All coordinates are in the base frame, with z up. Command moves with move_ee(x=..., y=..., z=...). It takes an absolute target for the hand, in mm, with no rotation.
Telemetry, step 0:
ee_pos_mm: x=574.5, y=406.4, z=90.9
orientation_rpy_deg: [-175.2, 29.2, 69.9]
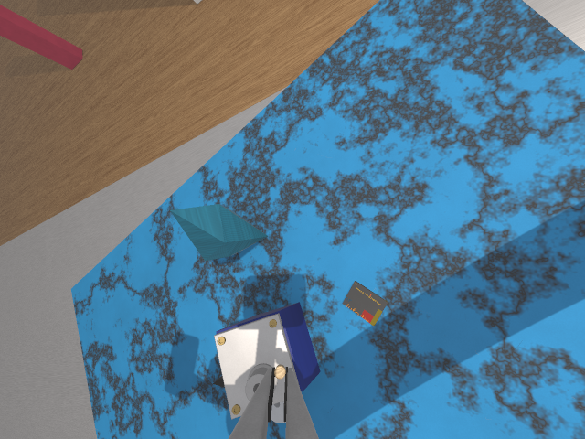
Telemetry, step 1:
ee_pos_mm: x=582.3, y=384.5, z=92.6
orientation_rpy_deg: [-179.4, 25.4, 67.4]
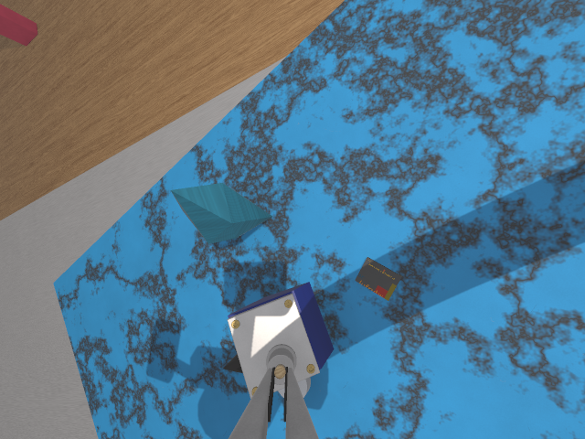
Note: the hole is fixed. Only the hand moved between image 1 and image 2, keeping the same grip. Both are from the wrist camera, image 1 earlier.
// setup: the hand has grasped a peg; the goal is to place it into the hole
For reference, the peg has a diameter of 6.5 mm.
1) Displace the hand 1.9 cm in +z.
move_ee(x=582.3, y=384.5, z=111.6)
